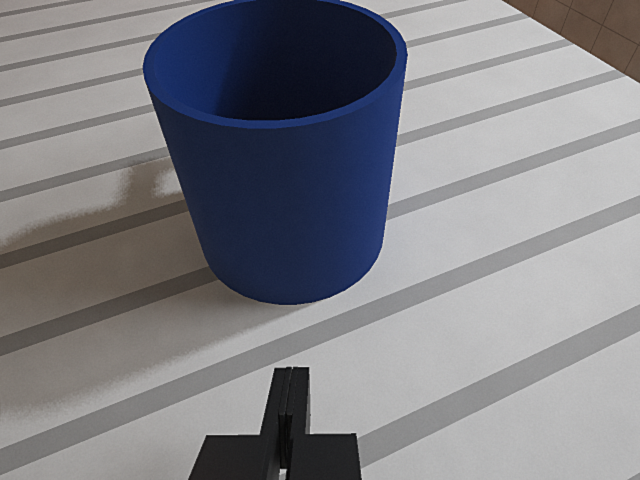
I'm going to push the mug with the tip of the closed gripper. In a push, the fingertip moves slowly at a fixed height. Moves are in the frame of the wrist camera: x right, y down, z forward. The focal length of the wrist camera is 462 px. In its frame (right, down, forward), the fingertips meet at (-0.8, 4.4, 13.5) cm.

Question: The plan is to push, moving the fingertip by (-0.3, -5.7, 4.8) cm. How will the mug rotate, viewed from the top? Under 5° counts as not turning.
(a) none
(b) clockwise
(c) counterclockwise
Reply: a

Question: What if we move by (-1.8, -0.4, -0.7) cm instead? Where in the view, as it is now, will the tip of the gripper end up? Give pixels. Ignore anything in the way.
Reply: (224, 382)

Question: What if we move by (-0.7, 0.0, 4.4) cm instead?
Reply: (282, 353)

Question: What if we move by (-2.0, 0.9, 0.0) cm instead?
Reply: (223, 419)

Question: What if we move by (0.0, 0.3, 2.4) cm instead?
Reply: (297, 376)

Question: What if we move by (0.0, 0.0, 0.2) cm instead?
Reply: (293, 387)

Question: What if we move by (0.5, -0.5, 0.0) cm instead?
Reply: (308, 371)

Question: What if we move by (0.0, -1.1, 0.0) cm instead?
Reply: (293, 350)
